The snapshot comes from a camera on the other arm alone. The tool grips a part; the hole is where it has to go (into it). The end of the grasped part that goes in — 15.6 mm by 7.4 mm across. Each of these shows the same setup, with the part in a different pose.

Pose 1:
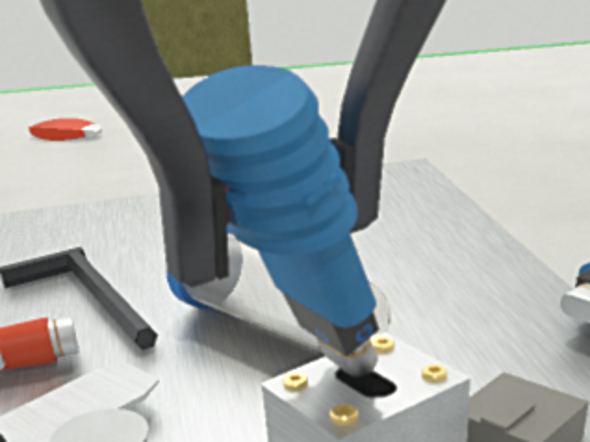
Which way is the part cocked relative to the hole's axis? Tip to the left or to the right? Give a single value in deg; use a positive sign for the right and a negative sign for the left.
16
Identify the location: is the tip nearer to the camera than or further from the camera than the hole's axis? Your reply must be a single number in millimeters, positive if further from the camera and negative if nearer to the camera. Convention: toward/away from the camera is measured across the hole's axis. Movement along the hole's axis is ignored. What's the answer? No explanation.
4
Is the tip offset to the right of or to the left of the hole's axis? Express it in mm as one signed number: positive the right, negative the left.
-3
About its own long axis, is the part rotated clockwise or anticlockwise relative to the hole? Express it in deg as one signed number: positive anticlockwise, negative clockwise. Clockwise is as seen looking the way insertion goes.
-1
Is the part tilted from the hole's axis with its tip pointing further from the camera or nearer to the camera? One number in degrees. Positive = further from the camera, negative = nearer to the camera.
14
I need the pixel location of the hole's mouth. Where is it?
(365, 380)
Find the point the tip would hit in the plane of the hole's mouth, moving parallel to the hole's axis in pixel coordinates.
(352, 371)

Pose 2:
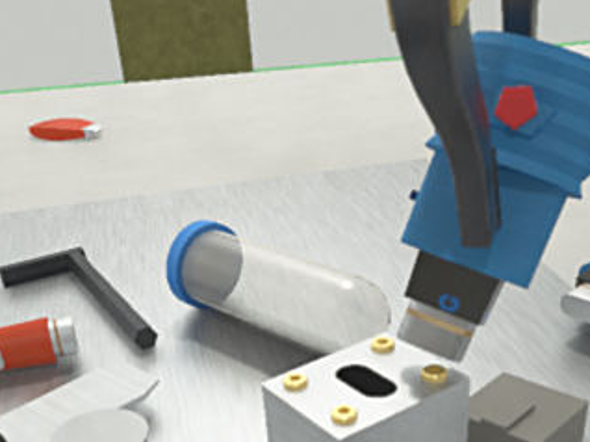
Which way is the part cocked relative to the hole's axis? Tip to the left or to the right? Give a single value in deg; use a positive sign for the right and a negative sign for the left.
-22
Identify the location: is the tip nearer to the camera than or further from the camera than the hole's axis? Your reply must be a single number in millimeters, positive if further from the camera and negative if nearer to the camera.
5
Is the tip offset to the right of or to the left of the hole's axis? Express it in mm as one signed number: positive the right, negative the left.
14
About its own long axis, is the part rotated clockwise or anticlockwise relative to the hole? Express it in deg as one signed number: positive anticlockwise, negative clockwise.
31
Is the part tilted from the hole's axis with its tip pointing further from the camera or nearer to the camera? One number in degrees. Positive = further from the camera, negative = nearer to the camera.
-22
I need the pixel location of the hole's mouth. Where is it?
(365, 380)
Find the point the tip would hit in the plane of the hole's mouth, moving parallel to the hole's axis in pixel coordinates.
(427, 368)

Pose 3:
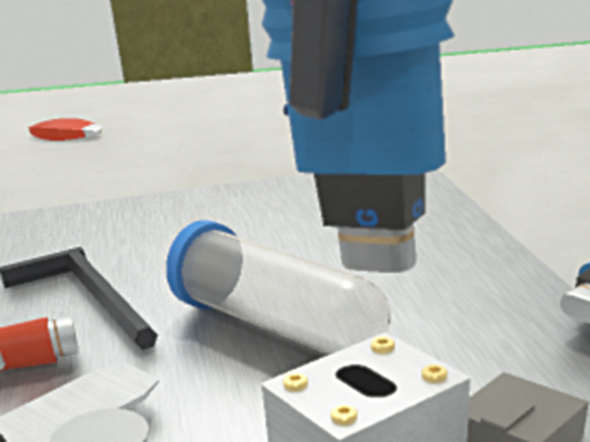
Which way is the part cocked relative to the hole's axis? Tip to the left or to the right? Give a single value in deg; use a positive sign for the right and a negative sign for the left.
5
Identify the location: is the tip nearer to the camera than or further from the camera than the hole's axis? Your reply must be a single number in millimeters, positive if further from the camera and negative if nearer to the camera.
-3
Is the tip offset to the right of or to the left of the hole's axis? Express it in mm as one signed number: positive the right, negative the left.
3
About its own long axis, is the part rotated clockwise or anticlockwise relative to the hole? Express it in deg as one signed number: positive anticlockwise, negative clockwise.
24
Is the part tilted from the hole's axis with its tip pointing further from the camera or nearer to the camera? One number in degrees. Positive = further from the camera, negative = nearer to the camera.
-1
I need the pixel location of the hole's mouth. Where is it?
(365, 380)
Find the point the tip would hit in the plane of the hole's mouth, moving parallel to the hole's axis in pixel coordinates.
(380, 388)

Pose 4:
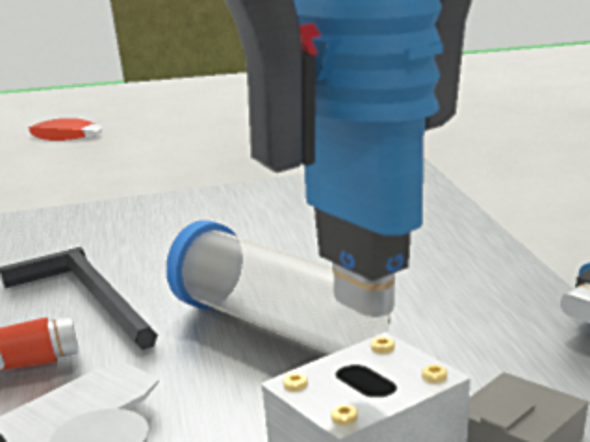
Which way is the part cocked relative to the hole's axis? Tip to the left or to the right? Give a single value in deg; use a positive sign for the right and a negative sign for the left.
0
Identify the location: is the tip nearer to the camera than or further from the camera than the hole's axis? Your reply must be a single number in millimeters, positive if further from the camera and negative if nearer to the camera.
0
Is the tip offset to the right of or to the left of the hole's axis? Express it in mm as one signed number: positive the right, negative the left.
0
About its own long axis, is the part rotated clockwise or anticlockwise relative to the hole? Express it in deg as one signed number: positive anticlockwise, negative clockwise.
0
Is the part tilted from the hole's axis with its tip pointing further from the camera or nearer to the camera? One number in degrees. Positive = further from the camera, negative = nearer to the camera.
0
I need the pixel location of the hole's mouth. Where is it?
(365, 380)
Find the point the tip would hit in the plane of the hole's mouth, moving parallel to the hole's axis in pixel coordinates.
(365, 380)

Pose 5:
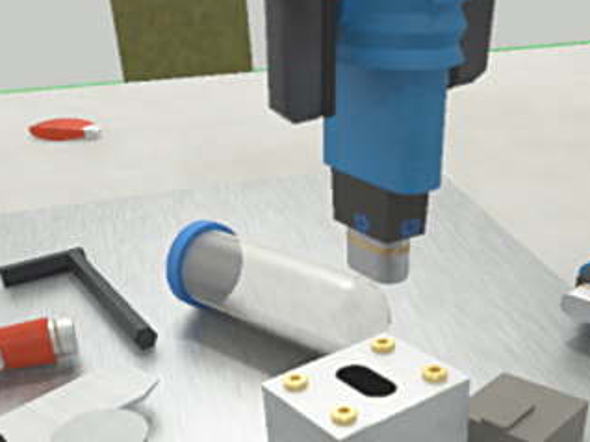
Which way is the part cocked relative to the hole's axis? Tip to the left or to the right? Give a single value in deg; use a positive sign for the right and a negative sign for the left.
-2
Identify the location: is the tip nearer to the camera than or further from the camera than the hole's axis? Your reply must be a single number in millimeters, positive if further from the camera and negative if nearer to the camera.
-2
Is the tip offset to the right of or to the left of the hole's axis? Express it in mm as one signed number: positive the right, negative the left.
3
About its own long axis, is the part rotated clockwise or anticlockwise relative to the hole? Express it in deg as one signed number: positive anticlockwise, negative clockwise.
-4
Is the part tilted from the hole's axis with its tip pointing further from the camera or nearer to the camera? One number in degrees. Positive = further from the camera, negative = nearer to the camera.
-1
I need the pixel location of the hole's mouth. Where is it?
(365, 380)
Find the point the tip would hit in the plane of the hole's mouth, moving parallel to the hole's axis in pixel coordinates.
(378, 385)

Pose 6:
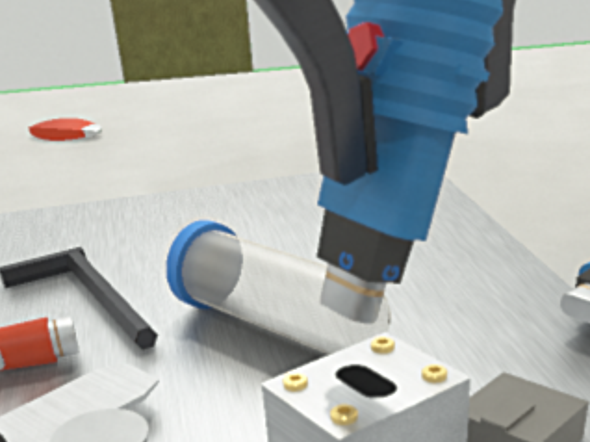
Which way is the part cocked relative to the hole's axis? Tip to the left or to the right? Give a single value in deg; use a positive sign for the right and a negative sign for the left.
-15
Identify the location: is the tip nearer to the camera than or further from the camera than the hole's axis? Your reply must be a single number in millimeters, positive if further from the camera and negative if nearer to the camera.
4
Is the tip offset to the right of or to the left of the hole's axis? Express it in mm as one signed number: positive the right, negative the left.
-4
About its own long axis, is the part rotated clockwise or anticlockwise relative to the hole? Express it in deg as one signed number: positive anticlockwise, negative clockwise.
0
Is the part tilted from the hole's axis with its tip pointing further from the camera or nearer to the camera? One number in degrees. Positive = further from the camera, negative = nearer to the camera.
-12
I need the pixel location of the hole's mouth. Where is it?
(365, 380)
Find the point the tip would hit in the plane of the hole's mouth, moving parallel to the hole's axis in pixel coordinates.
(349, 372)

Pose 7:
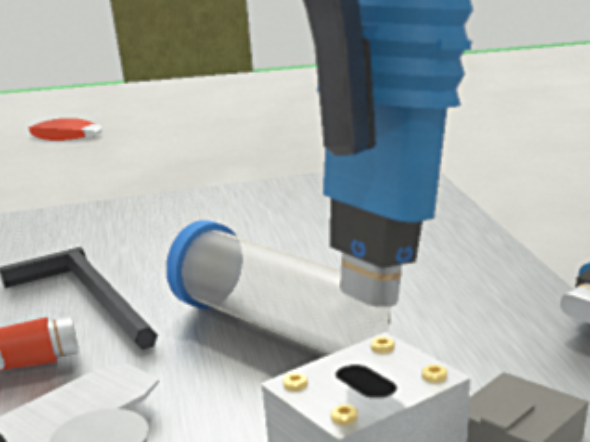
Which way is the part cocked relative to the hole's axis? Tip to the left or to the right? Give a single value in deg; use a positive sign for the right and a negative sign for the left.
-6
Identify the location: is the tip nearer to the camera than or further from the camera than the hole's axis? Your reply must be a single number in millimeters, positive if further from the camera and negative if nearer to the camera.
6
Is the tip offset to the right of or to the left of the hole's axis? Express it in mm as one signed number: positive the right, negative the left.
1
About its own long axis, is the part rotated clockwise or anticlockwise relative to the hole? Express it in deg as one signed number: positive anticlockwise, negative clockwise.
0
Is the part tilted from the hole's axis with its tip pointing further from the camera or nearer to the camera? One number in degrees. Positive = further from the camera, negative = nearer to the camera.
-7
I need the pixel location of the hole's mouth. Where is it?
(365, 380)
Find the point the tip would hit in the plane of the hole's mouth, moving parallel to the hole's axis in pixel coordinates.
(369, 366)

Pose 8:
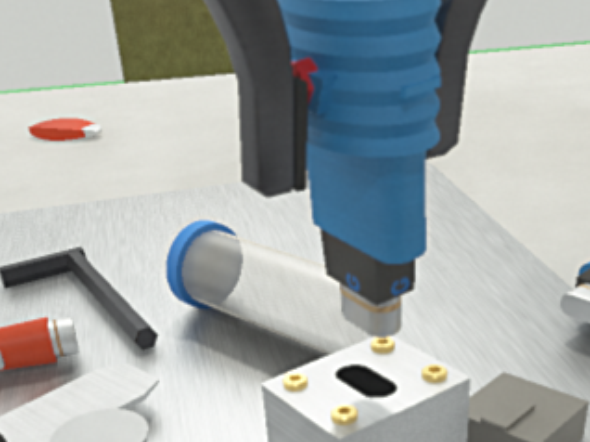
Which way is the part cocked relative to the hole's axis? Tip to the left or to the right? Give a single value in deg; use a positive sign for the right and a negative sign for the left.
2
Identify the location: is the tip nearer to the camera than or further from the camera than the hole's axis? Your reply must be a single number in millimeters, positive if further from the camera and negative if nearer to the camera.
-2
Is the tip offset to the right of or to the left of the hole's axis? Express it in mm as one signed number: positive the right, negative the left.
2
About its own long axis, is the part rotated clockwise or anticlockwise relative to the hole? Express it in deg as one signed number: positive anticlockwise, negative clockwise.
-3
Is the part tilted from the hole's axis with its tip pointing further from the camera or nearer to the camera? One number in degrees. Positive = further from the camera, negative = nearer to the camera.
4
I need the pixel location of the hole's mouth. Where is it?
(365, 380)
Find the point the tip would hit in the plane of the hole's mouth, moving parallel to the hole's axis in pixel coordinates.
(372, 384)
